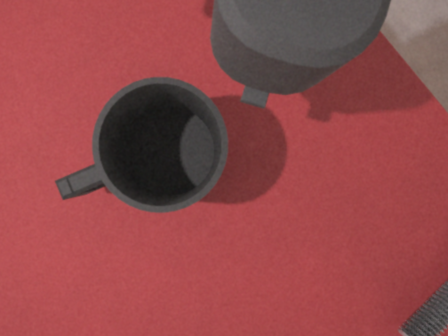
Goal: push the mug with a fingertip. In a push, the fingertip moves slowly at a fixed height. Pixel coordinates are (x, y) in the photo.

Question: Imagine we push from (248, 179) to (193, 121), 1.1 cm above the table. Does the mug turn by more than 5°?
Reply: Yes.
